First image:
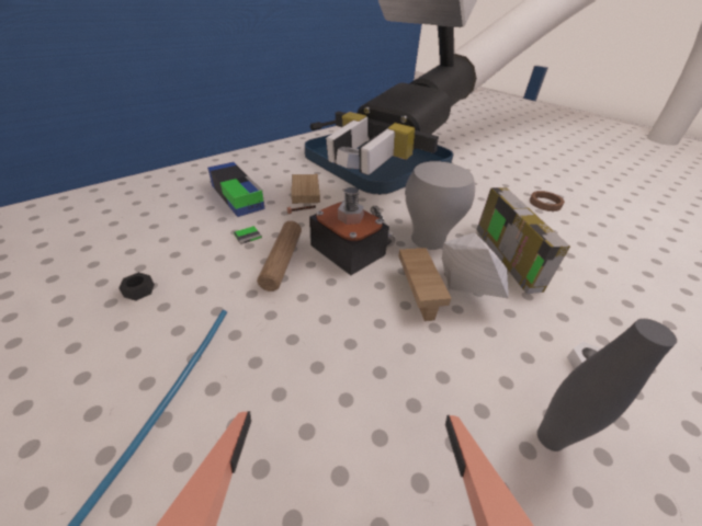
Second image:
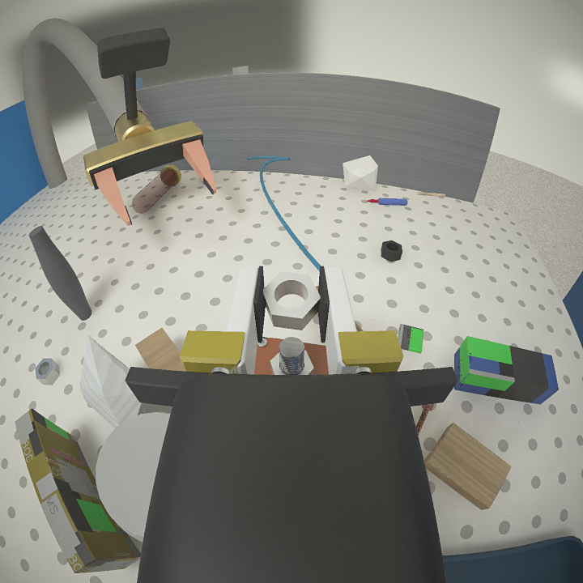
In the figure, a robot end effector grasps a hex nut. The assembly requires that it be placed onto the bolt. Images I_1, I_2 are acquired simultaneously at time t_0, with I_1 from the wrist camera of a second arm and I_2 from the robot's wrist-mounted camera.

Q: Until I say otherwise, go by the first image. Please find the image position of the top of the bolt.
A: (351, 190)
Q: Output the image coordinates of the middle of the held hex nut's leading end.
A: (350, 164)
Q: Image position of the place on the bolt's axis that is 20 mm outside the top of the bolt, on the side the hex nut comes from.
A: (353, 166)
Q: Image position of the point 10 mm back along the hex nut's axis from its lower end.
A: (352, 151)
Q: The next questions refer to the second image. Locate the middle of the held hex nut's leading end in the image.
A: (291, 307)
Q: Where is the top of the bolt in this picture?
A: (291, 346)
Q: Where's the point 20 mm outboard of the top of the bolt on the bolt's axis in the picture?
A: (291, 319)
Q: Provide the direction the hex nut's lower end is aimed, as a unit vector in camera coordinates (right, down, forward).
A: [0.02, 0.54, 0.84]
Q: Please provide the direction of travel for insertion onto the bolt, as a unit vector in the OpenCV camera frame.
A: [0.01, 0.70, 0.72]
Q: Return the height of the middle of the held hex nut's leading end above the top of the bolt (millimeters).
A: 23
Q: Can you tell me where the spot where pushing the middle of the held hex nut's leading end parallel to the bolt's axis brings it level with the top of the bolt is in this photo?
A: (292, 340)
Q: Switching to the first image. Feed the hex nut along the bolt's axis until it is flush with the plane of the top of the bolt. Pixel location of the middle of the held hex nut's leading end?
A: (349, 192)
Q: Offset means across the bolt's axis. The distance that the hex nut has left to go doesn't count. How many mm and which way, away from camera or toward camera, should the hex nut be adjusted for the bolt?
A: 3 mm away from the camera.
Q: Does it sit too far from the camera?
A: No.
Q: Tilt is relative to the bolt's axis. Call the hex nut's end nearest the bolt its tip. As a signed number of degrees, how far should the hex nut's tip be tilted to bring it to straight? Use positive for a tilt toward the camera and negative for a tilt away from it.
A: -9.2°
